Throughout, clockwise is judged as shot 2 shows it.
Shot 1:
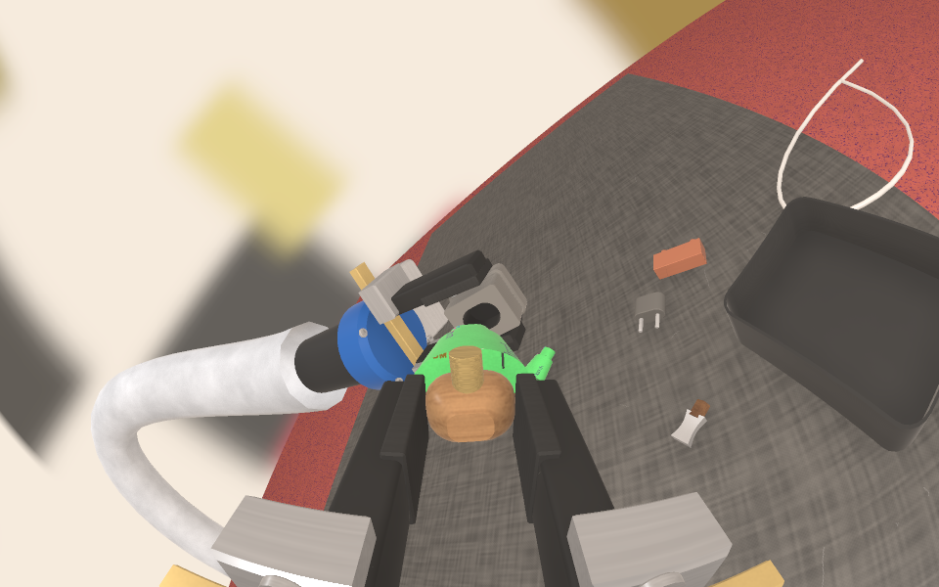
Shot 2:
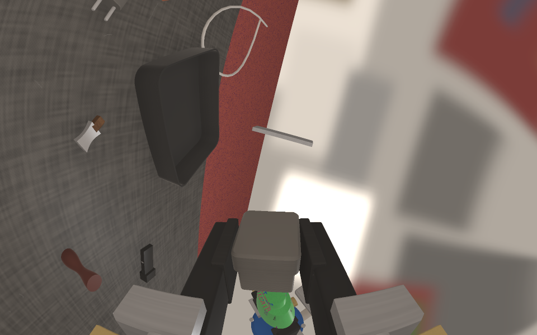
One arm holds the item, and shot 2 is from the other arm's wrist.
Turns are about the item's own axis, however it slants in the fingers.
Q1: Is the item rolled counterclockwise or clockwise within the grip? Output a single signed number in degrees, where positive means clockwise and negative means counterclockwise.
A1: +4
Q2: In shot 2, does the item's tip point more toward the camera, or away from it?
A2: toward
